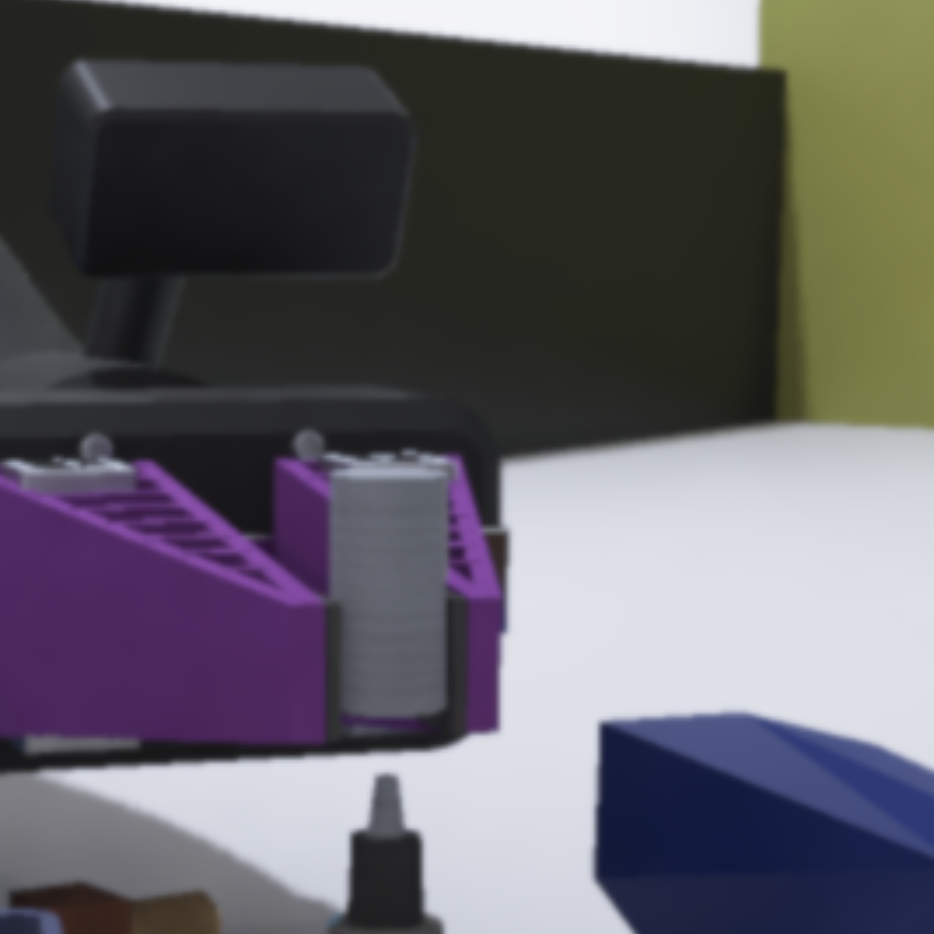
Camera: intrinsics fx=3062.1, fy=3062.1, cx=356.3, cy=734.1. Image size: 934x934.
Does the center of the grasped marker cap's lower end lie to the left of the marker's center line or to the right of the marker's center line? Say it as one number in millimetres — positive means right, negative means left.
0.0
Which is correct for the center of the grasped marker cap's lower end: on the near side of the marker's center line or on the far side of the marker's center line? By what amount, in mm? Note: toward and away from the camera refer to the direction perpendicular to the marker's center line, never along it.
Can't tell exactly from this view: probably between 5.0 mm to the near side and 6.0 mm to the far side. A closer look or another angle would help.
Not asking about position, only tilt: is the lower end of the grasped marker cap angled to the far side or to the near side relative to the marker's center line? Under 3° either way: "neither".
neither
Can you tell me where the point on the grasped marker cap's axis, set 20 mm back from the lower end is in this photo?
(388, 554)
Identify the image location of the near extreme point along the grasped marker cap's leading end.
(387, 717)
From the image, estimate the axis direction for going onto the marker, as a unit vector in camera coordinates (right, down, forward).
[-0.01, 0.99, 0.17]
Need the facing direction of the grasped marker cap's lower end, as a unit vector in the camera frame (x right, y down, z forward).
[-0.01, 0.99, 0.17]
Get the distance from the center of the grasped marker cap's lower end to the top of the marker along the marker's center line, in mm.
8.9
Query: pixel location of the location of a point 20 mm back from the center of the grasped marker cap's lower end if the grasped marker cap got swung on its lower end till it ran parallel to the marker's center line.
(388, 554)
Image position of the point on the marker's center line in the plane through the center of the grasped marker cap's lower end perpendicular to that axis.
(387, 708)
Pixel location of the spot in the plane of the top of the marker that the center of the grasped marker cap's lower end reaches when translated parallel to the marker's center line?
(386, 776)
